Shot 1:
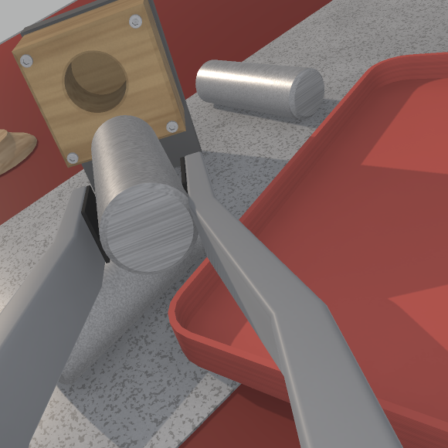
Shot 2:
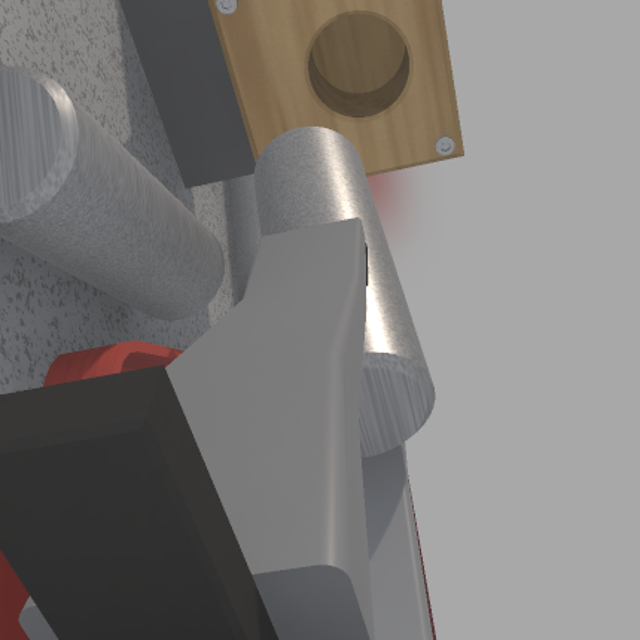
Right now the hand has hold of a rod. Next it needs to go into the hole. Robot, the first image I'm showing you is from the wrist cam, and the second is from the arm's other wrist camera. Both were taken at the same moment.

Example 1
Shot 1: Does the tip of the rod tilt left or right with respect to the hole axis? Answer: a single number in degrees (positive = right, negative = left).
-6

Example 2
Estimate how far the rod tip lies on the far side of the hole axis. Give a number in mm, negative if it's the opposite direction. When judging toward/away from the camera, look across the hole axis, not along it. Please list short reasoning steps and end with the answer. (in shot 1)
Shot 1: tip at (124, 147), hole at (95, 84)
Shot 2: tip at (307, 172), hole at (358, 68)
Let g be the gap along the axis, d the offset away from shot 1's camera, and s the offset to the right in shot 1
s ≈ 18.0 mm
In shot 1 it looks 20.7 mm out along the axis: 0.35 g + 0.93 d - 0.09 s = 20.7
In shot 2 it looks 24.6 mm out along the axis: 0.26 g - 0.35 d + 0.9 s = 24.6
Solving: g = 42.9 mm, d = 7.9 mm
Answer: 7.9

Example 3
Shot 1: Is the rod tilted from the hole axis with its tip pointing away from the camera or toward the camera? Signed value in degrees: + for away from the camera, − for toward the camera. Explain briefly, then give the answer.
Tip at (124, 147)
50 mm back along its center line: (137, 188)
If it were straight, that would be at (116, 212)
The difference has a component of 25.5 px toward the camera
At about 2.54 px/mm, that's 25.5 / 2.54 = 10.0 mm
Its tail end leans asin(10.0 / 50) = 12° that way, so its tip points away from the camera
Answer: 12

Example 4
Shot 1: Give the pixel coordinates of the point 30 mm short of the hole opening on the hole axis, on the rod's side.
(88, 108)

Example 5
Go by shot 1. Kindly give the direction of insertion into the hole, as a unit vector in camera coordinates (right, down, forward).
[0.02, -0.57, 0.82]

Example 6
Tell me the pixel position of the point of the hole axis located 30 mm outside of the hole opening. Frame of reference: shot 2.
(359, 100)

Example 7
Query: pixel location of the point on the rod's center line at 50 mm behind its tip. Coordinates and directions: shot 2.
(335, 294)

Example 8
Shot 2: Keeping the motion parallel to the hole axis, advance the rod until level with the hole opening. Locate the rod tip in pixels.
(313, 118)

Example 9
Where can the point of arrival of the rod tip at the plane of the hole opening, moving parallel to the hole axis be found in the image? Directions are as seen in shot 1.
(129, 107)

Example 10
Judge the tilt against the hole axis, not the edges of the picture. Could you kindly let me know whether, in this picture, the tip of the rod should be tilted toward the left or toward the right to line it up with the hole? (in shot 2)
The tip should be tilted toward the right.
